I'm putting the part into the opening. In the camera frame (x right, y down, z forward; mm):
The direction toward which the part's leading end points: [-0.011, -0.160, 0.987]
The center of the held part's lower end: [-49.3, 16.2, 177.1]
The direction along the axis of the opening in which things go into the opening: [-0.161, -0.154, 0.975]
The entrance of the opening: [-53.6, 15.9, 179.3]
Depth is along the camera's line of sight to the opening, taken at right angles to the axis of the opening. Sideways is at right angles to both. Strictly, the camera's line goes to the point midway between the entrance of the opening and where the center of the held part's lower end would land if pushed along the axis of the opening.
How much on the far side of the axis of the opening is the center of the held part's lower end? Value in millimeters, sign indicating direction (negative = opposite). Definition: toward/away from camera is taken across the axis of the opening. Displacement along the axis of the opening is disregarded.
-1.8
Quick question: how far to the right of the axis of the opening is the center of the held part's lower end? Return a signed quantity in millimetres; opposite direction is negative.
3.4
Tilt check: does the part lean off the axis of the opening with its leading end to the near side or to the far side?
Near side
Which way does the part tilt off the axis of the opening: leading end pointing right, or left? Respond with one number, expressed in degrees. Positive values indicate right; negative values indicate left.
7.5
